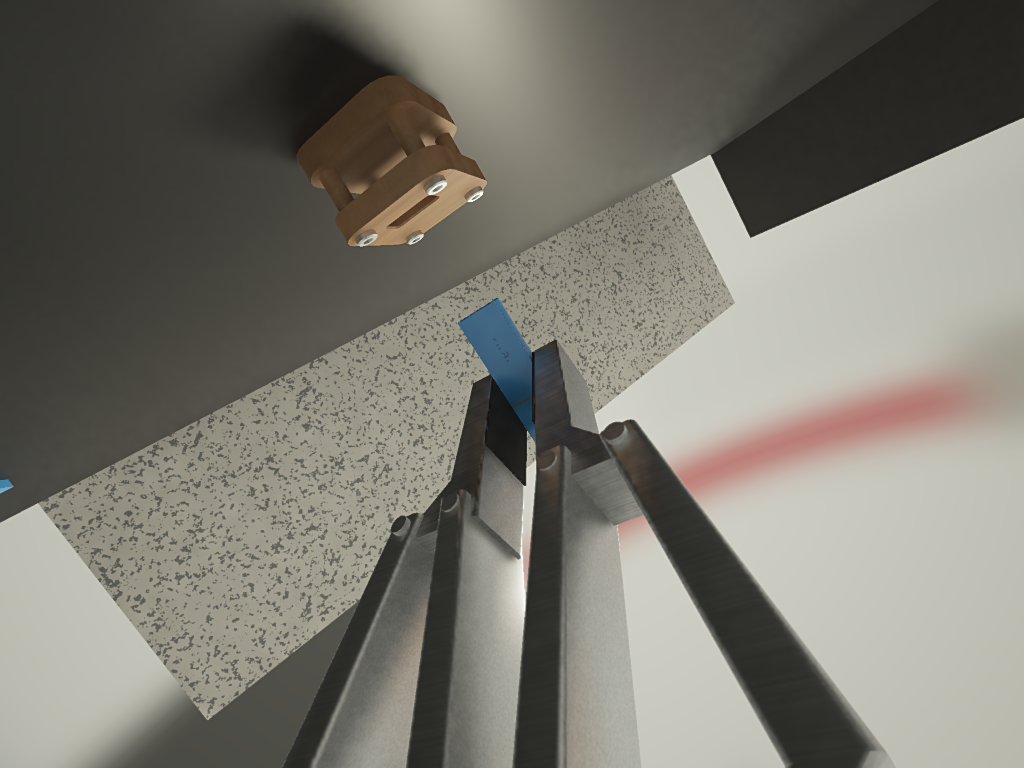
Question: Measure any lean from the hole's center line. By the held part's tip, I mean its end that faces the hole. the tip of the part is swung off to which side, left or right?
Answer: left

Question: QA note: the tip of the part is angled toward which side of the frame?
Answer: Left

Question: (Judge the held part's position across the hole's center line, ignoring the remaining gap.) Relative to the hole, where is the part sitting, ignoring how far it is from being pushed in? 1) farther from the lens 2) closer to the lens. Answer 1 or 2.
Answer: 1

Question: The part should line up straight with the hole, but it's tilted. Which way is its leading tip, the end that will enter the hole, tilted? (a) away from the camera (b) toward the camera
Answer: b

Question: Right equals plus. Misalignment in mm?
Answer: 1.9 mm

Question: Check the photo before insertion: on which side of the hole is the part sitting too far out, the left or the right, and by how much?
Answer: The right, 1.9 mm
